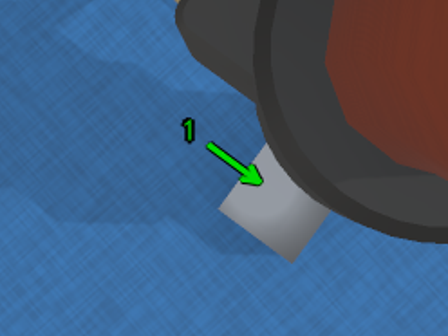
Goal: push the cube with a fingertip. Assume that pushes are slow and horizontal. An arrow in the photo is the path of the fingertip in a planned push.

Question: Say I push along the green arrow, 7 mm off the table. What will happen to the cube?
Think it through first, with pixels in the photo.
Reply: The push goes from (209, 145) to (258, 181).
In the photo, it goes mostly right.
The center of mass is at (280, 197).
The push's line passes through the center of mass.
Pushing right, through the center of mass, slides it with almost no turn.
Answer: It slides along with almost no turn.
